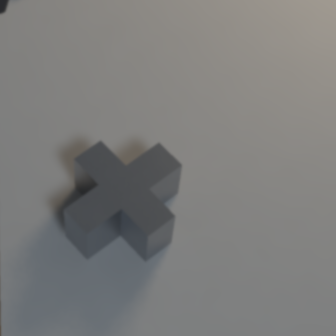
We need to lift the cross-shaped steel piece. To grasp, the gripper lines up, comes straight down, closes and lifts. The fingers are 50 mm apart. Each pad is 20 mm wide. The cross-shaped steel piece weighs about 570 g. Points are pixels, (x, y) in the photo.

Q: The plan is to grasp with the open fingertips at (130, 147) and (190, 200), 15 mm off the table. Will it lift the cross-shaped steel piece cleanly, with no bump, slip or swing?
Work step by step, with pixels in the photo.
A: Way in: clear.
The fingers overlap it by 17 mm from their tips.
Width at the pads: 20 mm
Once gripped, the pads press on it head-on.
Weight: about 570 g
Center of mass: (123, 201), 29 mm horizontally from the middle of where it's gripped
The pads can hold that.
Answer: Yes.
